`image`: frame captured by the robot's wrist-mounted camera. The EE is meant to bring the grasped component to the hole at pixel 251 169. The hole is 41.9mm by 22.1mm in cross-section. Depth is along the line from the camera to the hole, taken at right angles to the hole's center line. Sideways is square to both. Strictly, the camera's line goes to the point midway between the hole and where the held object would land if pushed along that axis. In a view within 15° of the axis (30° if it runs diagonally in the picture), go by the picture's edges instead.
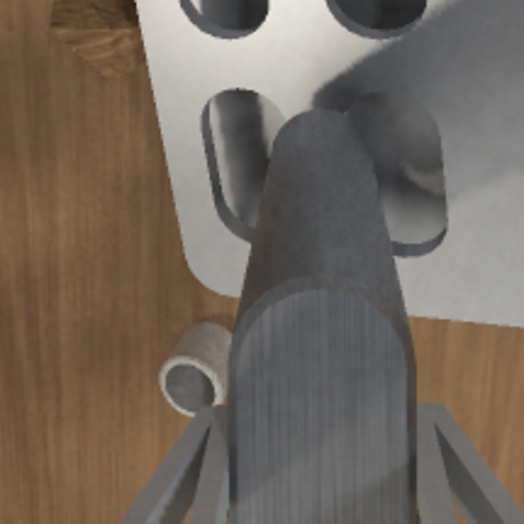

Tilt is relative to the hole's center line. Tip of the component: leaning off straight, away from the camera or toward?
Away
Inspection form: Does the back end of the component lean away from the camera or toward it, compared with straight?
The back end leans 22° toward the camera.
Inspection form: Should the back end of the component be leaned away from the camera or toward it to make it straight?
The back end should be leaned 22° away from the camera.
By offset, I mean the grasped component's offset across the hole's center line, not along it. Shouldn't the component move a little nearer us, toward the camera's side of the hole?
No
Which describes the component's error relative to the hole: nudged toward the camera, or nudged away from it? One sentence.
It's nudged toward the camera.
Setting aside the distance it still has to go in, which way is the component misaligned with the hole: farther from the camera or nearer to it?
Nearer
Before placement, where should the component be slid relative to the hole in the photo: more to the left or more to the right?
It should be slid more to the left.
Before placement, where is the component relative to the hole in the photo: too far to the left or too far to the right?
It's too far to the right.
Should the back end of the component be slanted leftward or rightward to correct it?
It should be slanted leftward.
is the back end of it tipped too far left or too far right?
right
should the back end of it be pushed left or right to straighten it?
left
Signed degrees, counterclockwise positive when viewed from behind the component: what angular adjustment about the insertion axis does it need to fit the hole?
+4
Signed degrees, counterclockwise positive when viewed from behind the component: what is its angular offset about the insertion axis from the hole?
-4
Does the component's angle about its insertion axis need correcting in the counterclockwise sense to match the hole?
Yes.
